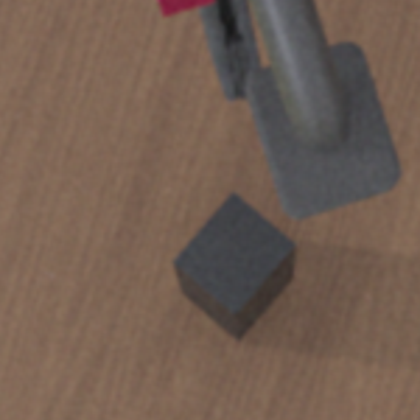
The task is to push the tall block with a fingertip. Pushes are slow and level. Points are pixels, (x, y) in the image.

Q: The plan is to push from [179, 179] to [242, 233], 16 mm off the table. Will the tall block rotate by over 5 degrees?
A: Yes.
